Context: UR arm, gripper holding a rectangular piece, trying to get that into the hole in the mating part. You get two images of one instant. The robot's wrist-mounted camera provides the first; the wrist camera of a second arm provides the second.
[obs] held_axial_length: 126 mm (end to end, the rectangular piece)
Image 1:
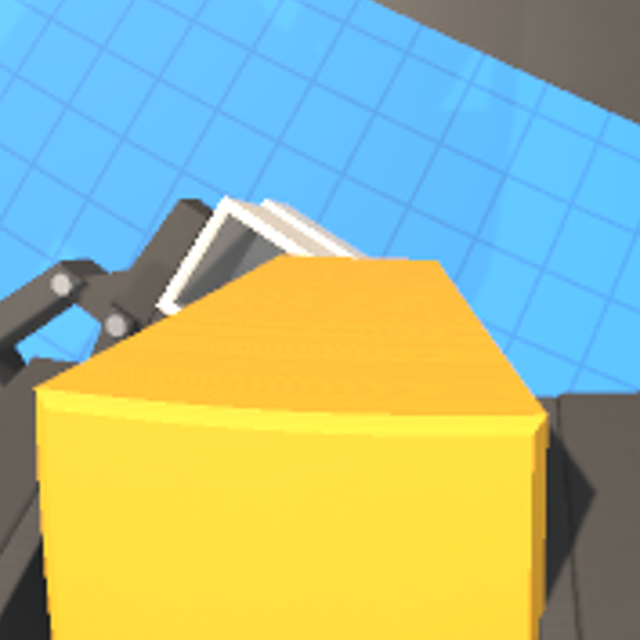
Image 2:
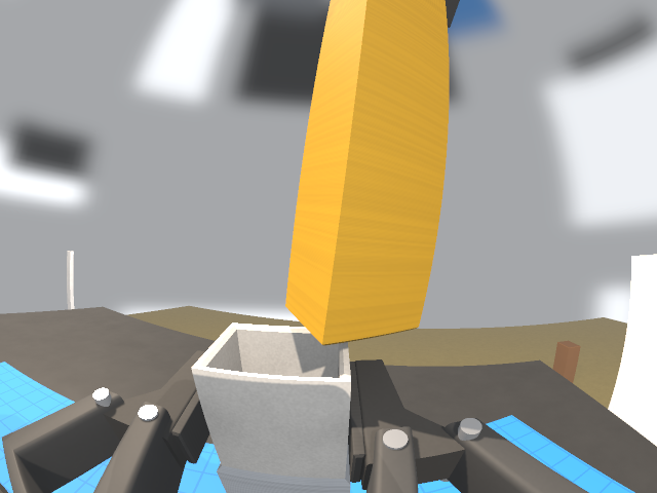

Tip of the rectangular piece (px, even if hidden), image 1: (358, 314)
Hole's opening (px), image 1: (259, 300)
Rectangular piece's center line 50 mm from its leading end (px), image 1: (345, 361)
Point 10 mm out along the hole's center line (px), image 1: (246, 302)
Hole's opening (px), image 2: (278, 347)
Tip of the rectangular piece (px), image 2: (351, 321)
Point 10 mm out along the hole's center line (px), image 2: (275, 309)
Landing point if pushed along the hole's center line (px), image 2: (351, 334)
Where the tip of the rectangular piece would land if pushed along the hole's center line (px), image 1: (361, 313)
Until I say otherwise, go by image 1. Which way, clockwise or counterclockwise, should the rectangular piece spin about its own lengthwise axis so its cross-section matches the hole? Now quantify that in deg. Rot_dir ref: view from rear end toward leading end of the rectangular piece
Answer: Clockwise, 30 degrees
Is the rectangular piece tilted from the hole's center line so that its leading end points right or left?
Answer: Left
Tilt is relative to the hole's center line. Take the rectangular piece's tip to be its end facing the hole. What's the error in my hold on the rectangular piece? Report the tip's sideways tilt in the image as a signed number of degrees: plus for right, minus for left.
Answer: -6°
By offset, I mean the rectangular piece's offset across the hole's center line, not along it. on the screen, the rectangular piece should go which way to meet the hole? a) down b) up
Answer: b
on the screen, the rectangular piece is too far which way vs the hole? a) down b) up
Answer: a
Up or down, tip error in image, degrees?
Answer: Up 4°
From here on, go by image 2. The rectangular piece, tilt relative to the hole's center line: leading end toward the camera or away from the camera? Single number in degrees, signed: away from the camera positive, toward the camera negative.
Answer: 1
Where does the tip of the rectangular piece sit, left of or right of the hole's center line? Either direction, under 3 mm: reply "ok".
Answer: Right
